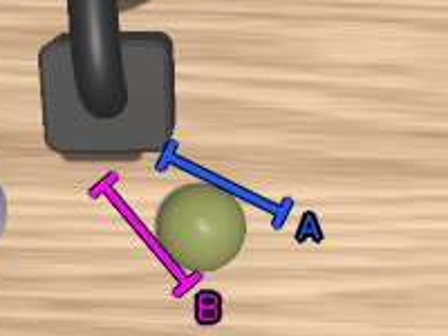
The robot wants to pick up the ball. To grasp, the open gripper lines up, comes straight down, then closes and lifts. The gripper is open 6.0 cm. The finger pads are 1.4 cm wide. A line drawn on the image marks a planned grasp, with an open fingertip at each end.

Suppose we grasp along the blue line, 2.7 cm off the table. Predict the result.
It slips out as the fingers close.
